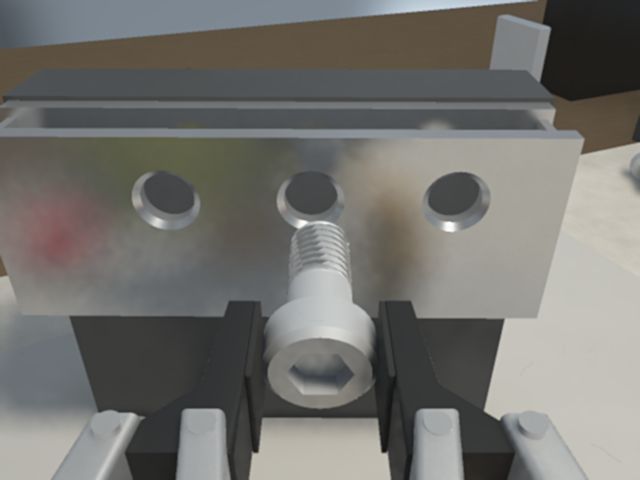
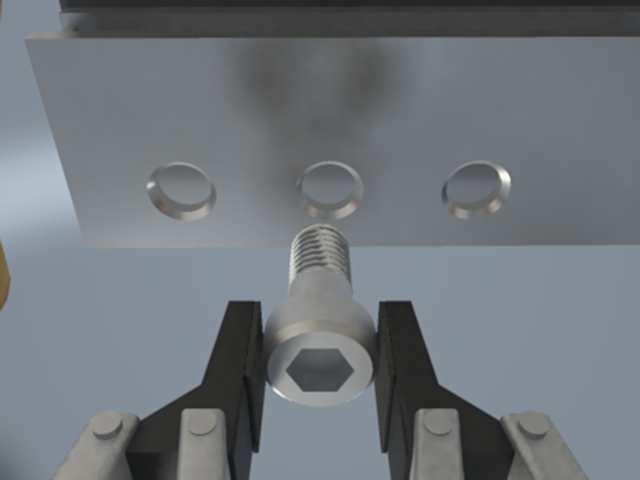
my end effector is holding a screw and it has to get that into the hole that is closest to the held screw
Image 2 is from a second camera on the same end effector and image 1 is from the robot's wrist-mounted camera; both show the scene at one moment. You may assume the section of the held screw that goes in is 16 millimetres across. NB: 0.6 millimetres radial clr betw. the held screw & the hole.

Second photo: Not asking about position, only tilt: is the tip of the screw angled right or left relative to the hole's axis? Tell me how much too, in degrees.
0.6° right

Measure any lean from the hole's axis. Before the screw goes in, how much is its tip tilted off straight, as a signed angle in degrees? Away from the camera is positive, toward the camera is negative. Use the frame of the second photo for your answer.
+3.1°

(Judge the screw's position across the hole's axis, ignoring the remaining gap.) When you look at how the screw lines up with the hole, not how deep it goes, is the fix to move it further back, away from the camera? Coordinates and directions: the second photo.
No

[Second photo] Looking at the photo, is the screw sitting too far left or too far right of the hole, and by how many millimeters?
Too far left, 3.1 mm

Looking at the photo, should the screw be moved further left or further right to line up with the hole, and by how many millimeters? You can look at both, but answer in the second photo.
Further right, 3.1 mm
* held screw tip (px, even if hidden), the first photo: (319,243)
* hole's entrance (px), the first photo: (310,201)
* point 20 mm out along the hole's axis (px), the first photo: (309,235)
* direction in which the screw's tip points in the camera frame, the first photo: [0.00, -0.58, 0.81]
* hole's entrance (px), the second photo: (329,191)
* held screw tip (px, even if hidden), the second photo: (320,246)
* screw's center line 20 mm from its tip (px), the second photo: (320,292)
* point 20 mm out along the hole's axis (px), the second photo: (330,228)
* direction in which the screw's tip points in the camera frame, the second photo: [0.00, -0.54, 0.84]
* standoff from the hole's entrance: 26.5 mm
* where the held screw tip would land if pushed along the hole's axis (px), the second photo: (319,196)
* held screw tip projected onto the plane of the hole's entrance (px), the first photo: (320,197)
